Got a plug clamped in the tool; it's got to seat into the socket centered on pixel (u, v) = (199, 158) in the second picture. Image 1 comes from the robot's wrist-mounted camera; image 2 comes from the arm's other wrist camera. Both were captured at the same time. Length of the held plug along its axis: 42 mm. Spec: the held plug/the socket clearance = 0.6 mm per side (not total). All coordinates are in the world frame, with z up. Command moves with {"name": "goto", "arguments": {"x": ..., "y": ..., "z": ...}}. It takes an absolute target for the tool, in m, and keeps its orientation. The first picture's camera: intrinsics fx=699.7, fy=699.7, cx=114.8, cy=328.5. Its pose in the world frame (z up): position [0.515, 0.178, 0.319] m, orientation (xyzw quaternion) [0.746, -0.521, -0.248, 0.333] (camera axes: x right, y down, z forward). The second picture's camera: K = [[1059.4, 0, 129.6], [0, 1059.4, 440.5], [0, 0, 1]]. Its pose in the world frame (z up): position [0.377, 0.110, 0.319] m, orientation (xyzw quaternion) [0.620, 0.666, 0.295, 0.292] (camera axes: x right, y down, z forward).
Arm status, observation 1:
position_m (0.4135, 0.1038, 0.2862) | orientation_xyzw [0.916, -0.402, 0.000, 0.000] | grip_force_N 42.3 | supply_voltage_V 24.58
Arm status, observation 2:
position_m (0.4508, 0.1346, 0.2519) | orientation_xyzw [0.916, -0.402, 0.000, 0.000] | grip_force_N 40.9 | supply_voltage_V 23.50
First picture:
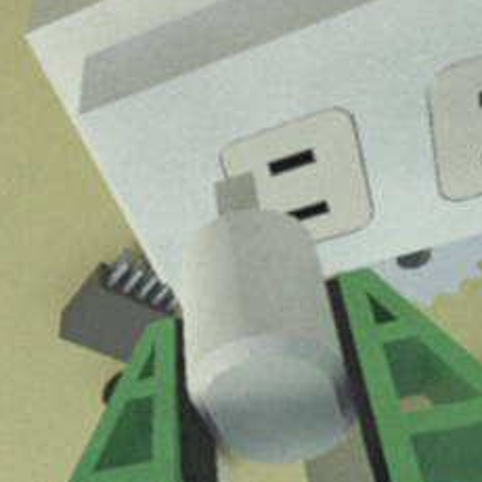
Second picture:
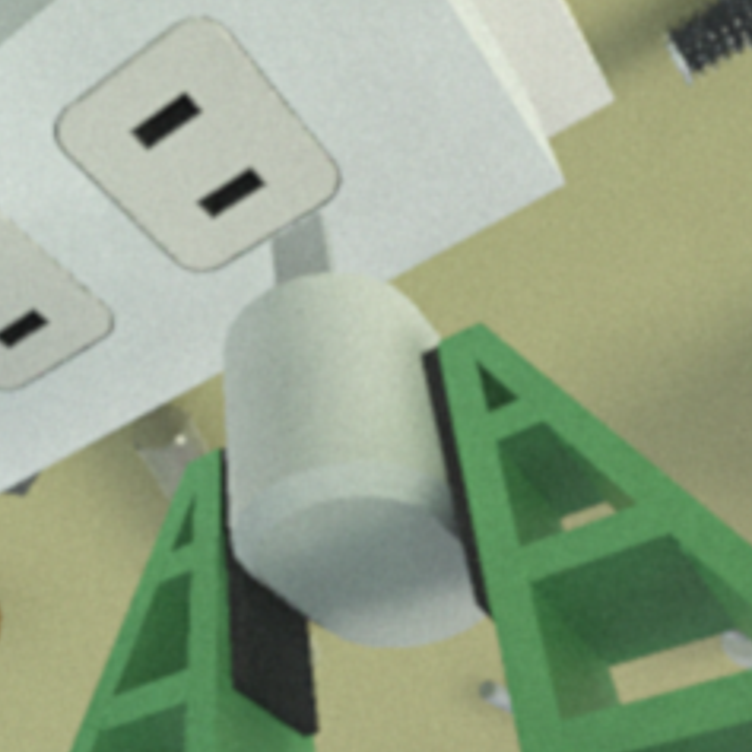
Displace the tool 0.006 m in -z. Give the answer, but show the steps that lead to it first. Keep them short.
Now at (0.4508, 0.1346, 0.2519)
Move by (0.0000, 0.0000, -0.0060)
x: 0.4508 + 0.0000 = 0.4508
y: 0.1346 + 0.0000 = 0.1346
z: 0.2519 - 0.0060 = 0.2459
Final answer: {"name": "goto", "arguments": {"x": 0.4508, "y": 0.1346, "z": 0.2459}}
